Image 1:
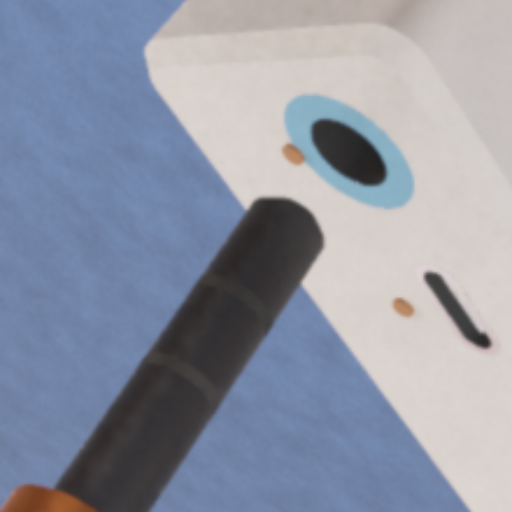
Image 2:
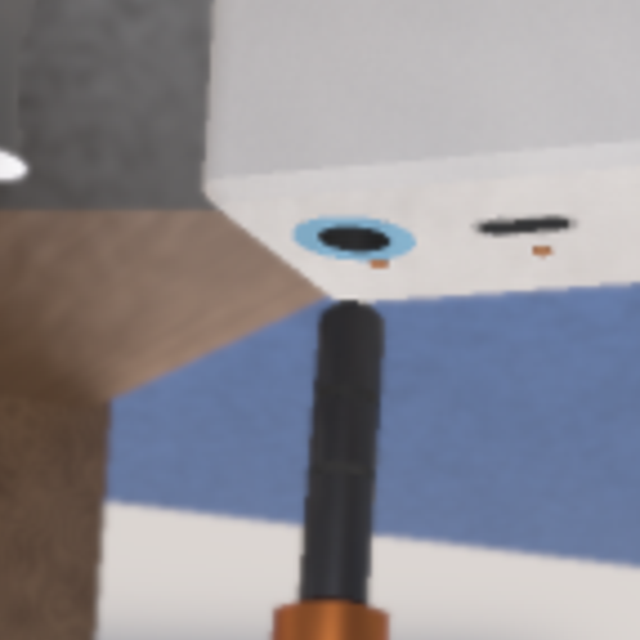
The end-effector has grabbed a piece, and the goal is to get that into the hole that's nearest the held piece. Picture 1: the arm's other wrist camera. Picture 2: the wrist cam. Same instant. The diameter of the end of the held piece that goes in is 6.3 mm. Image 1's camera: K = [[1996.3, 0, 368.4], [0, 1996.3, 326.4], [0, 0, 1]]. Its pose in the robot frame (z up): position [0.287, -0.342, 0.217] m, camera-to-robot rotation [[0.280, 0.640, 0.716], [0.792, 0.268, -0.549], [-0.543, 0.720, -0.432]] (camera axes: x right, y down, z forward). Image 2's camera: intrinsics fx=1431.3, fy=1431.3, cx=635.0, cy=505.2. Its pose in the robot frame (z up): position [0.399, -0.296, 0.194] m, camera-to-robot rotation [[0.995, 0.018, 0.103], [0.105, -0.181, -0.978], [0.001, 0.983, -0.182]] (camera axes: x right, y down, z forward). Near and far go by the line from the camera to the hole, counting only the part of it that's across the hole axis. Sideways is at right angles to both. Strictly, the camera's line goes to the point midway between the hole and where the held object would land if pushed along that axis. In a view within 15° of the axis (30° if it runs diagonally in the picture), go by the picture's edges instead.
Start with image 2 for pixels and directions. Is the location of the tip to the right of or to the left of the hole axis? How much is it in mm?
0 mm

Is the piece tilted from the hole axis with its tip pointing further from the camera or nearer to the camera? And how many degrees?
Further, 6°

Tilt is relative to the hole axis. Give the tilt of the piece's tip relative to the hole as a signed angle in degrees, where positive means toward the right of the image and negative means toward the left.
+2°

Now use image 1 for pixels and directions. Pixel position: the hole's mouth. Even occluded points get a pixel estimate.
(348, 152)

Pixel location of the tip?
(293, 217)

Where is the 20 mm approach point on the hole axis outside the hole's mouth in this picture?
(195, 343)

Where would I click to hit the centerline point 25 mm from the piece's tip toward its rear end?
(117, 476)

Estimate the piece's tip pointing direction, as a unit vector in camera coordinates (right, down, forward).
[0.46, -0.73, 0.50]

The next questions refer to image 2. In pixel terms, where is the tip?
(353, 310)

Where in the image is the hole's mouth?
(354, 239)

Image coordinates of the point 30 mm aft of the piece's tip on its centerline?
(332, 614)

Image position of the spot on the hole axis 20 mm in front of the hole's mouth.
(347, 439)

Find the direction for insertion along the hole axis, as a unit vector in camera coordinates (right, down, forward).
[0.00, -0.98, 0.18]

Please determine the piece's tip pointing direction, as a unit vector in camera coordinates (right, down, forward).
[0.01, -0.96, 0.29]

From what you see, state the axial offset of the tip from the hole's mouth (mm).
7 mm

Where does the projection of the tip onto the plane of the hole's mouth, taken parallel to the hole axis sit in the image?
(355, 240)

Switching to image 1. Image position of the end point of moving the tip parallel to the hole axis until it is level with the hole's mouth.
(345, 152)
